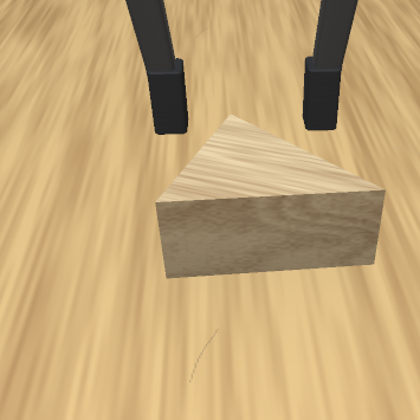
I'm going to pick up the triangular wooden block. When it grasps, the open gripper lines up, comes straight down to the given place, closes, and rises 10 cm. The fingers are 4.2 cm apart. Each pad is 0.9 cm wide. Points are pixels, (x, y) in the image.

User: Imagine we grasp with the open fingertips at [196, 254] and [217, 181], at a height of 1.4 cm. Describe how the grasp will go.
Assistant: A finger hits the triangular wooden block on the way in.
